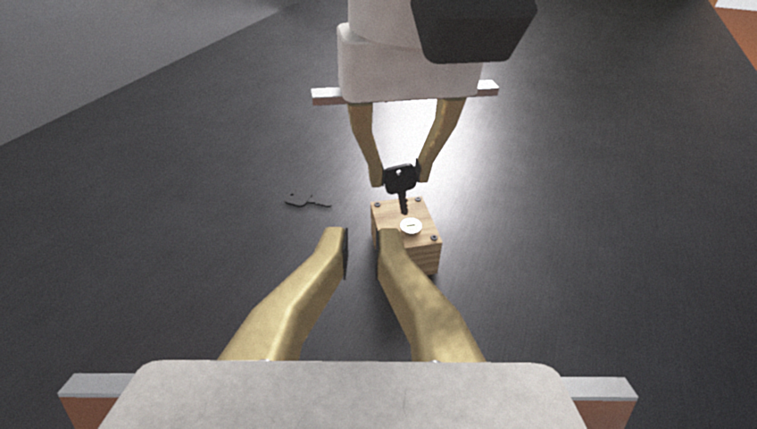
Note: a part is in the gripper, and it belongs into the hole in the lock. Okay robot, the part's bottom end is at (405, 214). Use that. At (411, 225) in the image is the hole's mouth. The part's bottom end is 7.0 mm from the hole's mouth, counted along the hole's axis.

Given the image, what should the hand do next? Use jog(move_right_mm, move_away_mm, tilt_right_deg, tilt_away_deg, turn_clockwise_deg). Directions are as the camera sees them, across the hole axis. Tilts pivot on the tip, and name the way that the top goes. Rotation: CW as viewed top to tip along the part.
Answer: jog(4.9, -5.1, 9, 3, 0)
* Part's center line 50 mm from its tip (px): (397, 167)
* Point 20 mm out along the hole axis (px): (412, 207)
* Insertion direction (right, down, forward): [0.00, 0.73, 0.68]
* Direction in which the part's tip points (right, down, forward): [0.17, 0.70, 0.70]
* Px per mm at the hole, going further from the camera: 0.8
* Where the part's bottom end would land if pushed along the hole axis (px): (405, 220)
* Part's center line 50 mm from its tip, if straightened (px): (408, 164)
